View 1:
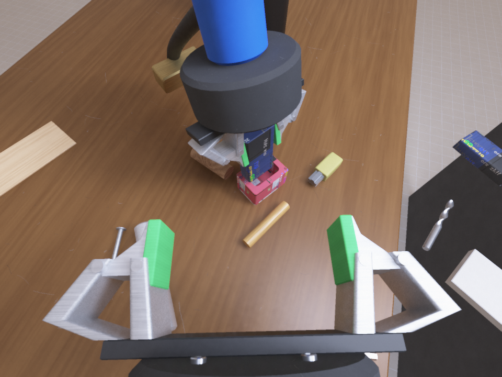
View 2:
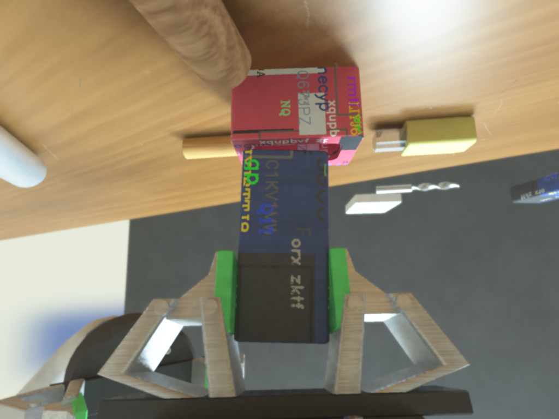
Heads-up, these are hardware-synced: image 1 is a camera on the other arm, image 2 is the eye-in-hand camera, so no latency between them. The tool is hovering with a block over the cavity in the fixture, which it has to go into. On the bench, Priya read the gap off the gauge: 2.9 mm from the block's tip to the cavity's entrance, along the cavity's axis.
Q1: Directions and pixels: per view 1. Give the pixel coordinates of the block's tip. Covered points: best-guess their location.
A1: (256, 170)
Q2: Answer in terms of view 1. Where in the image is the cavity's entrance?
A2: (262, 172)
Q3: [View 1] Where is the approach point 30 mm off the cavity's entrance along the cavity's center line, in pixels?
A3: (264, 155)
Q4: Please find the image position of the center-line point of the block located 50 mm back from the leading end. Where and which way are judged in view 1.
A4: (255, 140)
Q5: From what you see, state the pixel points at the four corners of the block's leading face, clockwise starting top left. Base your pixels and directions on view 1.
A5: (241, 173), (263, 157), (272, 166), (250, 182)
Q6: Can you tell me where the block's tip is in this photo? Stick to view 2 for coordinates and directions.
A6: (285, 157)
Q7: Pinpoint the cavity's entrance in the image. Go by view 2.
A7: (296, 153)
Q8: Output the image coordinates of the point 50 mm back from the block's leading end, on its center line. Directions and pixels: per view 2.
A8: (282, 288)
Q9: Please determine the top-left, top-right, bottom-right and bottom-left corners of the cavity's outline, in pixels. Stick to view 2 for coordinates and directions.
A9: (249, 145), (344, 142), (336, 160), (255, 163)
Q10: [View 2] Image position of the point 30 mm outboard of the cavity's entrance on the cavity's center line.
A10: (298, 227)
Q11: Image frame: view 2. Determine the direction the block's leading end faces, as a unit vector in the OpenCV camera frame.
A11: [0.02, -0.98, 0.19]
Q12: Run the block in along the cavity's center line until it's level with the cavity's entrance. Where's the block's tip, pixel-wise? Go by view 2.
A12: (285, 150)
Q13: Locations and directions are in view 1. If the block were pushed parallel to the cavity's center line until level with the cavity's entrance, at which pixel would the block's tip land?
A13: (256, 171)
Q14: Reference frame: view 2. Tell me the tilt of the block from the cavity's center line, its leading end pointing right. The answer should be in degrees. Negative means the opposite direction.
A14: 3
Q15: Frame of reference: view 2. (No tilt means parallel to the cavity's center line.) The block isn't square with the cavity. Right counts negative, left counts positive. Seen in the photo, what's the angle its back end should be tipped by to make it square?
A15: -3°
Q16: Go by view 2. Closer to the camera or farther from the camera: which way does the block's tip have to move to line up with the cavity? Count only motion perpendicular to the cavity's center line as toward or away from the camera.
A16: farther
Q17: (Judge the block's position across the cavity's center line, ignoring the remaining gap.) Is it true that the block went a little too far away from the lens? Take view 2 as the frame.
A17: No
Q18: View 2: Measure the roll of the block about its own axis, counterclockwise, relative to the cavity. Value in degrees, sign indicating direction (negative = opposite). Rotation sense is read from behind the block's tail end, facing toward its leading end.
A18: -1
